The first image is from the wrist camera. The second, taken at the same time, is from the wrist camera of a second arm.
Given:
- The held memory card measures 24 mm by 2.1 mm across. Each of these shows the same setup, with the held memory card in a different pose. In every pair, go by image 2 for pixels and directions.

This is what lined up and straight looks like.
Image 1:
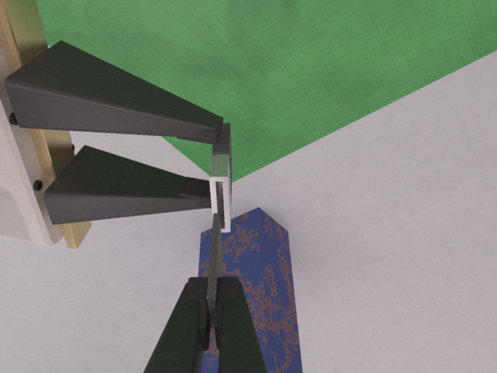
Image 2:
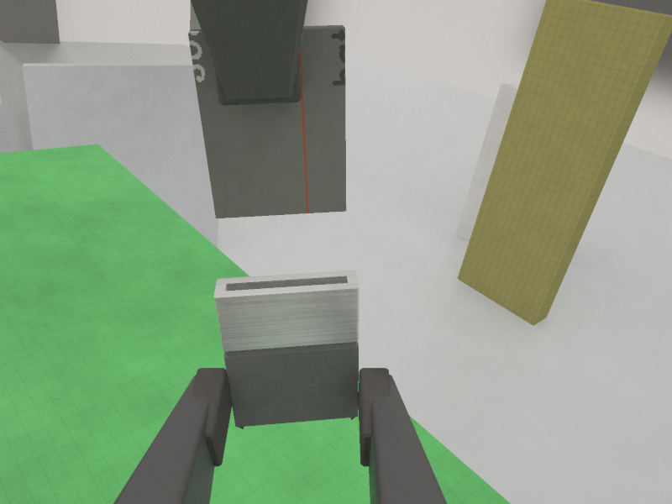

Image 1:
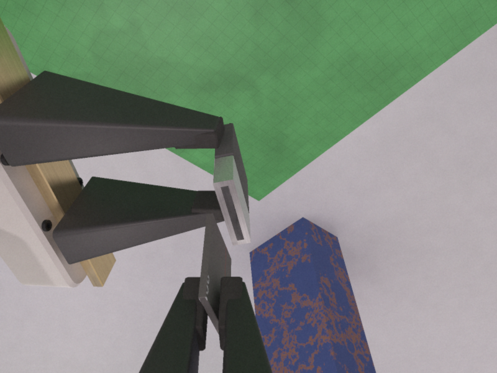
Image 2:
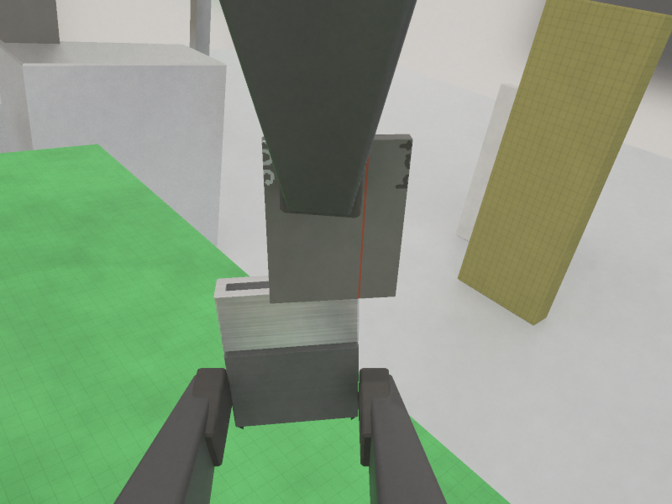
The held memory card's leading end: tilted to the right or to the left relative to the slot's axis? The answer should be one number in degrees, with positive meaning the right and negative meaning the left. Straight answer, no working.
-2
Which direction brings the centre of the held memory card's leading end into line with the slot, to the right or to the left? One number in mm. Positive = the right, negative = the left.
-8.8
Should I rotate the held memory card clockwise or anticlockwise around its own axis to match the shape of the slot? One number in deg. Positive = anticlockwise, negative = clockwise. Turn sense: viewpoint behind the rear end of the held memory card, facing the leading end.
-2
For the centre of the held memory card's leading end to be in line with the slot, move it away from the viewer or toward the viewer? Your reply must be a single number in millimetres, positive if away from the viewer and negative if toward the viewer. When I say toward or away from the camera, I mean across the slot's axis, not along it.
+6.6
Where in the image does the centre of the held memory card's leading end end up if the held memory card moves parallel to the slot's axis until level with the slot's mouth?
[333, 300]
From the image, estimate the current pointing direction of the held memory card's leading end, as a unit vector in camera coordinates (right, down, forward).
[-0.03, 0.84, 0.54]

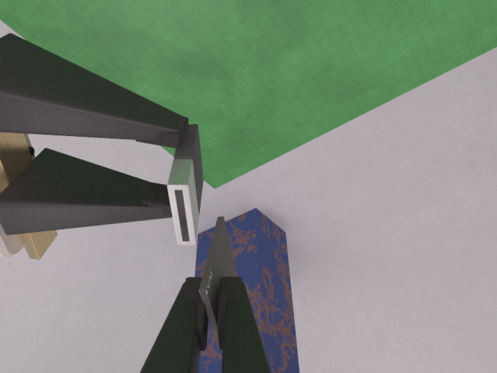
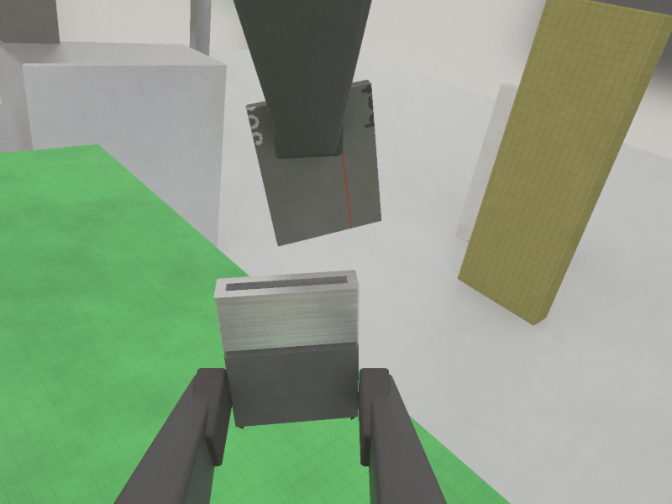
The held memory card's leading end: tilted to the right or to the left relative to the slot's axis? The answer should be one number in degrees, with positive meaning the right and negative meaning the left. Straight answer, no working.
+6
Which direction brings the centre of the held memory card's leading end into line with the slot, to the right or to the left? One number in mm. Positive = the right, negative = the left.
-9.5
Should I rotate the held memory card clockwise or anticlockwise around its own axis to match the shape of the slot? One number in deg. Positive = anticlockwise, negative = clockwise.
-9
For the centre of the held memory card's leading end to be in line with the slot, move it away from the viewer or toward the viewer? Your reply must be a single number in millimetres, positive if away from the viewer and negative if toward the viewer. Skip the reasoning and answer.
-15.2
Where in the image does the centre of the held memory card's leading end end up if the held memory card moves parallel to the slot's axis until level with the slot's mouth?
[329, 243]
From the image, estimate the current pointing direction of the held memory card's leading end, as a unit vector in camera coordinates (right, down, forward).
[0.11, 0.79, 0.61]

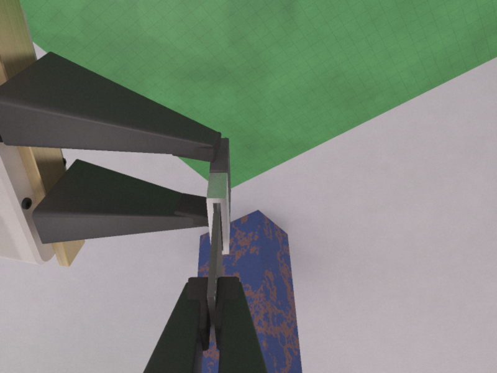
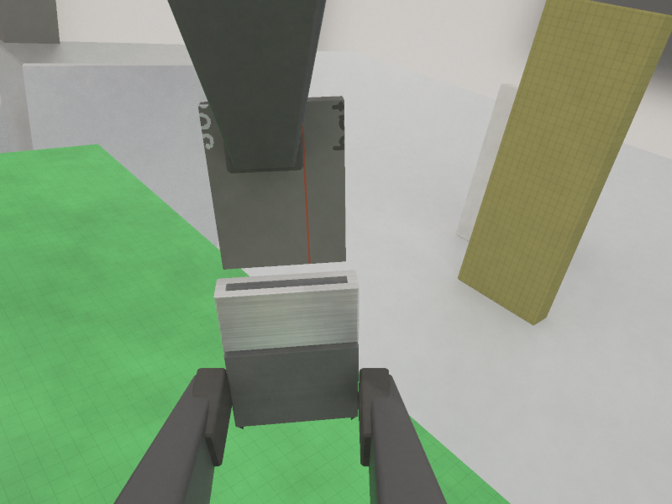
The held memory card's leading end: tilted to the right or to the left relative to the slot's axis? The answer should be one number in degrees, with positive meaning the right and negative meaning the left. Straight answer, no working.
0
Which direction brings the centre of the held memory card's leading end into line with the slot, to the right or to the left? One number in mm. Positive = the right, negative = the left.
+0.1
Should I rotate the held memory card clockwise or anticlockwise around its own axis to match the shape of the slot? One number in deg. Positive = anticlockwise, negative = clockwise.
0
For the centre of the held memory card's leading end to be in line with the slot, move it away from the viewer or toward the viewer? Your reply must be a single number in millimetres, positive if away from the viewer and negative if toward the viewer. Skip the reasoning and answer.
-0.1
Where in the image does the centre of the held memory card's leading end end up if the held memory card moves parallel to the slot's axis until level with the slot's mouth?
[286, 283]
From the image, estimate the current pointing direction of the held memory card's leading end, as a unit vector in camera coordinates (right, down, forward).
[0.02, 0.86, 0.51]

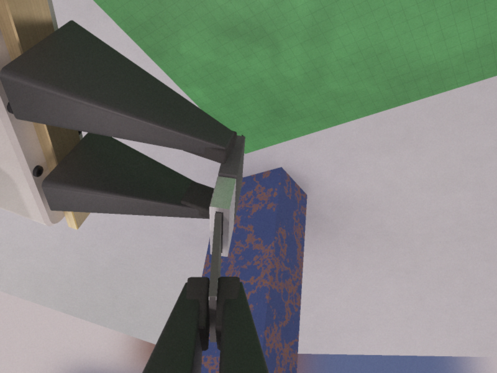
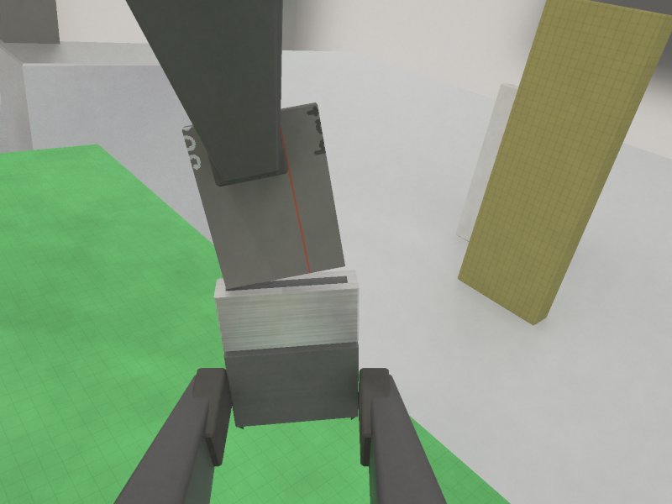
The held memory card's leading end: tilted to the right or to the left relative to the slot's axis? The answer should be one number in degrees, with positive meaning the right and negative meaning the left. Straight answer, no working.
+7
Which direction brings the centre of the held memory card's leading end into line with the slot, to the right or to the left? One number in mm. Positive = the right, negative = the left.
+0.1
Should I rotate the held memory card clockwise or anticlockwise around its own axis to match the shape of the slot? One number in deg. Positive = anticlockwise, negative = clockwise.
-1
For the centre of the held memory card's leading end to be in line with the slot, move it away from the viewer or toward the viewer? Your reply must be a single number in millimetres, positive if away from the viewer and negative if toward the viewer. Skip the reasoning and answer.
0.0
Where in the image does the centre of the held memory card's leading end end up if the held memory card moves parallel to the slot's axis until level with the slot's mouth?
[286, 283]
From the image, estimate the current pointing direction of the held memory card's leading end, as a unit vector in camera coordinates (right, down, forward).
[0.16, 0.90, 0.40]
